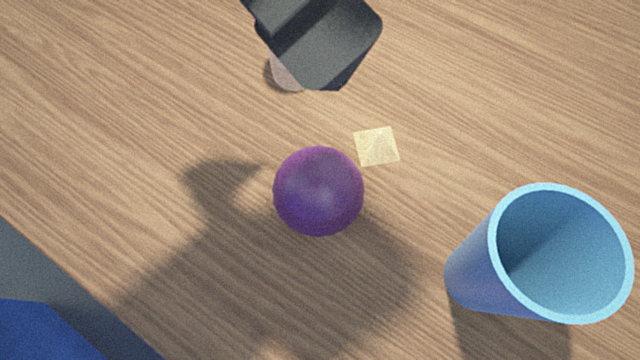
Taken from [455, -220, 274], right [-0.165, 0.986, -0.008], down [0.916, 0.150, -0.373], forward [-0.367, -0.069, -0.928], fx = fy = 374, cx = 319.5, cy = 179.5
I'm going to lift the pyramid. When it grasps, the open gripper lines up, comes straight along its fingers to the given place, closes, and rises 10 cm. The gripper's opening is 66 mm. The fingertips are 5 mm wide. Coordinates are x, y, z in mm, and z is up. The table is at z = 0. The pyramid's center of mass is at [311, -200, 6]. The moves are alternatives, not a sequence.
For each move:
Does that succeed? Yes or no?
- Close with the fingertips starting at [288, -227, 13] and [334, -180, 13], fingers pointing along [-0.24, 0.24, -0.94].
No
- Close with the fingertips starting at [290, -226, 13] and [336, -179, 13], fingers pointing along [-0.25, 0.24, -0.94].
No
